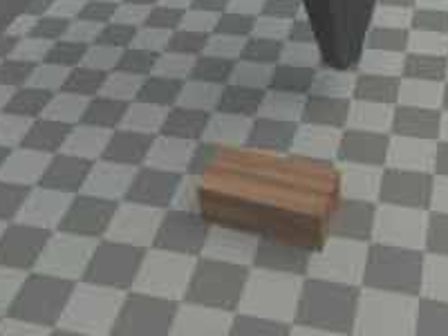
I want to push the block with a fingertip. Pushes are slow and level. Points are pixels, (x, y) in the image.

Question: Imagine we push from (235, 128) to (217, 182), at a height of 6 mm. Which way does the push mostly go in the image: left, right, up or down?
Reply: down

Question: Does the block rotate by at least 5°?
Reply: Yes
